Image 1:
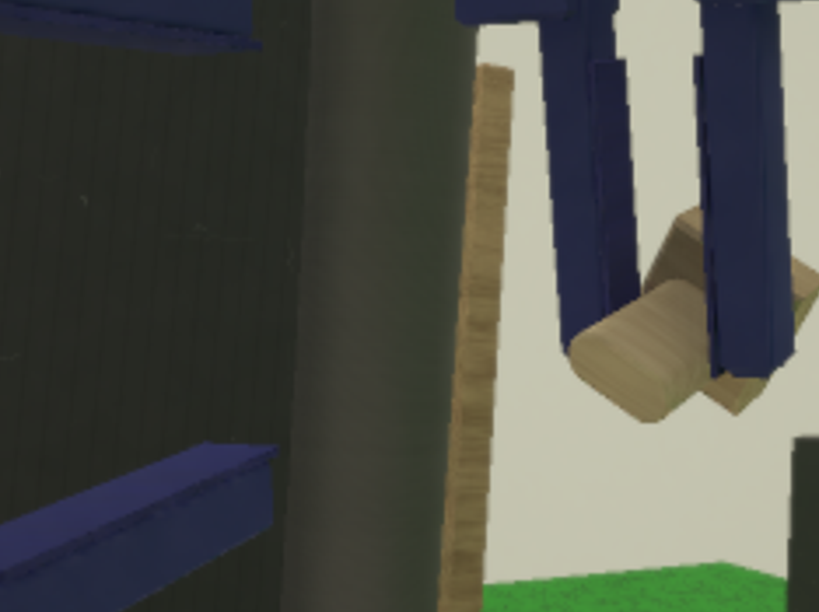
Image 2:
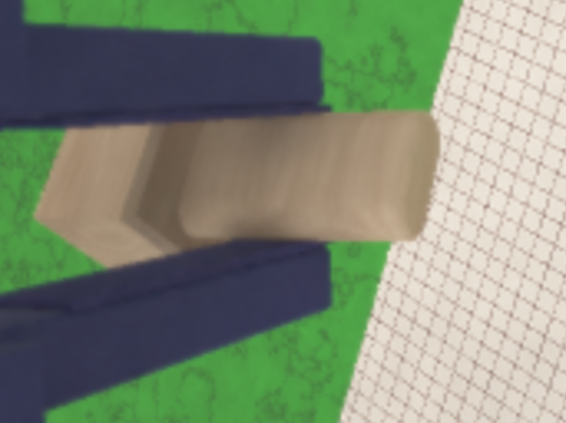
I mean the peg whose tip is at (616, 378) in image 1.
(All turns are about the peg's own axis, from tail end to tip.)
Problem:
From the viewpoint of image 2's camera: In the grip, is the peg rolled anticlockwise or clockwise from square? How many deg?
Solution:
Clockwise, 32 degrees
